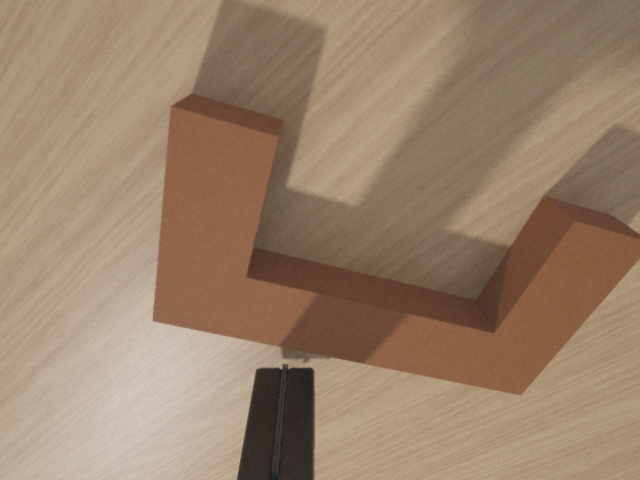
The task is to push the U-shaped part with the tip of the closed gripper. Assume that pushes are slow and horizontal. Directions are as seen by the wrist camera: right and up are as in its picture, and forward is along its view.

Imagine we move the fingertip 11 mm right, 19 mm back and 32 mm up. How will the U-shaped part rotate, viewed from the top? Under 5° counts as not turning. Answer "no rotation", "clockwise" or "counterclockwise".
clockwise
